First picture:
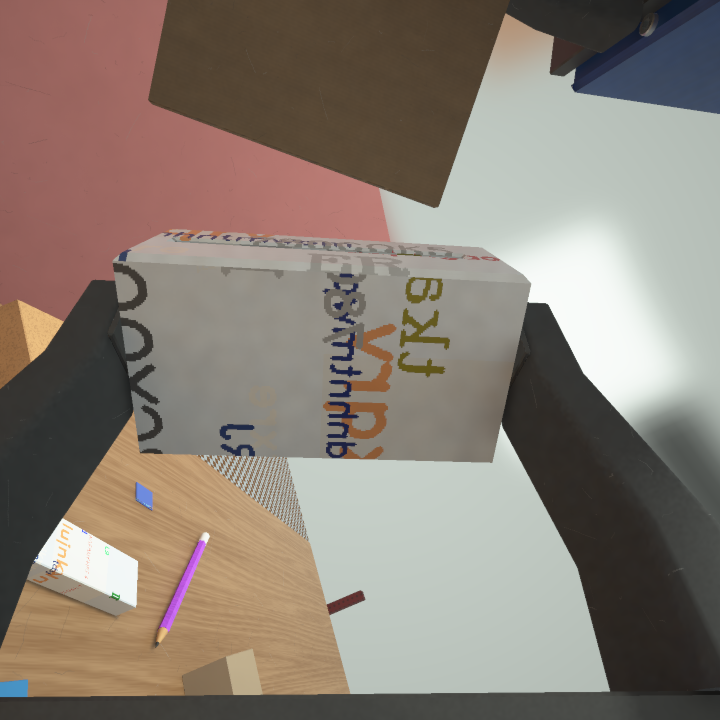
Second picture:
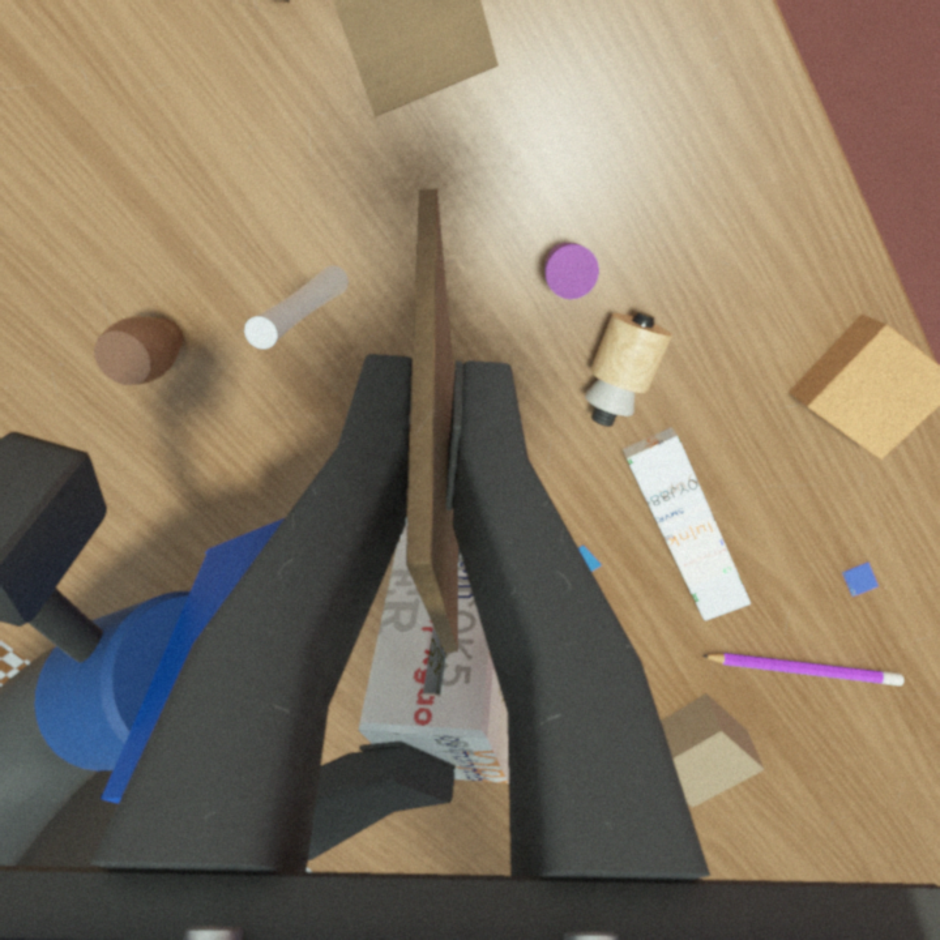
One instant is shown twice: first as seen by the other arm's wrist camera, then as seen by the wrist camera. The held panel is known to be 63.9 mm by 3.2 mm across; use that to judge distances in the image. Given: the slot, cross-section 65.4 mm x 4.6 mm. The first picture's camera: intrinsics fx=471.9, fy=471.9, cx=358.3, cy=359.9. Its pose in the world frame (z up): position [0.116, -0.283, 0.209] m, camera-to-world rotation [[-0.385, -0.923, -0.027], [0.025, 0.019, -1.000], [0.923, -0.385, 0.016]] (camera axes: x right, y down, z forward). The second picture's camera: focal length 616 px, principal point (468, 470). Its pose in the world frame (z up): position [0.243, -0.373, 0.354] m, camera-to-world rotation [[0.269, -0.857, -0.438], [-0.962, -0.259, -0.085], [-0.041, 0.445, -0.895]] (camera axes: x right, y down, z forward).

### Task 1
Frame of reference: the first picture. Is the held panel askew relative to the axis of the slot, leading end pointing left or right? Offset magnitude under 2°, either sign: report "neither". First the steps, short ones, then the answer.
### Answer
Leading end at (303, 159)
20 mm back along its center line: (330, 60)
If it were straight, that would be at (305, 50)
The difference has a component of 25.5 px right
At about 4.95 px/mm, that's 25.5 / 4.95 = 5.2 mm
Its tail end leans asin(5.2 / 20) = 15° that way, so its leading end points left
Final answer: Left

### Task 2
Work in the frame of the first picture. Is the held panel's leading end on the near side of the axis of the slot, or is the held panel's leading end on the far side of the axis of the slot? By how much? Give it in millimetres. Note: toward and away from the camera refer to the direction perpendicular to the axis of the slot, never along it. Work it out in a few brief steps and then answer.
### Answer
The first picture: leading end at (303, 159), slot at (322, 247)
The second picture: leading end at (452, 526), slot at (448, 576)
Let g be the gap along the axis, d the offset away from the first picture's camera, and s the offset to the right in the first picture
s ≈ -4.6 mm
In the first picture it looks 18.5 mm out along the axis: 0.98 g + 0.18 d = 18.5
In the second picture it looks 5.6 mm across the axis (right is positive): 0.92 d - 0.4 s = 5.6
Solving: g = 18.1 mm, d = 4.1 mm
Final answer: Far side, 4.1 mm

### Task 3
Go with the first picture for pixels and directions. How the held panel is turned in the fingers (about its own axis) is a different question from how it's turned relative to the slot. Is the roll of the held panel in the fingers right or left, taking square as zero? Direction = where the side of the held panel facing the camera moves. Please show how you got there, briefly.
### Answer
Across its leading end, its midline runs from (149, 102) to (436, 208)
Square in the fingers, that would run from (151, 104) to (437, 207)
So it's rolled about 2° right
Final answer: Right

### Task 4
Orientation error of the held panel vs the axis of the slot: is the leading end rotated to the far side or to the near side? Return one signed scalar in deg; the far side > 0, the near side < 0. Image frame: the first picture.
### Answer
-9

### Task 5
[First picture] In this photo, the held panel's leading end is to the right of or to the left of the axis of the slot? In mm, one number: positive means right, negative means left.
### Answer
-4.6

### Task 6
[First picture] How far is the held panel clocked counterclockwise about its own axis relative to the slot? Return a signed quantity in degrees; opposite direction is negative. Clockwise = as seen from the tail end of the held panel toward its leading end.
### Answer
+5

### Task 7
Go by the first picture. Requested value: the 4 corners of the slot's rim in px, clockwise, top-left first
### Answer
(169, 240), (176, 237), (461, 254), (466, 258)

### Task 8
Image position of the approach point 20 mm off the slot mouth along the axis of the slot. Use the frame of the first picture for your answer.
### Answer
(325, 150)

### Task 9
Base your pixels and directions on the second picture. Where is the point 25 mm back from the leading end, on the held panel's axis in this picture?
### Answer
(446, 489)

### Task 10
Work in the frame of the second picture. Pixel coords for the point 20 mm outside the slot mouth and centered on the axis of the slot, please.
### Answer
(433, 537)

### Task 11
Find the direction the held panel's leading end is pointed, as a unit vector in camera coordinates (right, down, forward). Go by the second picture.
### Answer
[0.03, 0.41, 0.91]

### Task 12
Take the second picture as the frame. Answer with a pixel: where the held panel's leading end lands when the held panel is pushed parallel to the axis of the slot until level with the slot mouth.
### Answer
(463, 561)

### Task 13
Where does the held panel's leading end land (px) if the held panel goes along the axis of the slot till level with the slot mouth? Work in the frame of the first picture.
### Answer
(302, 243)
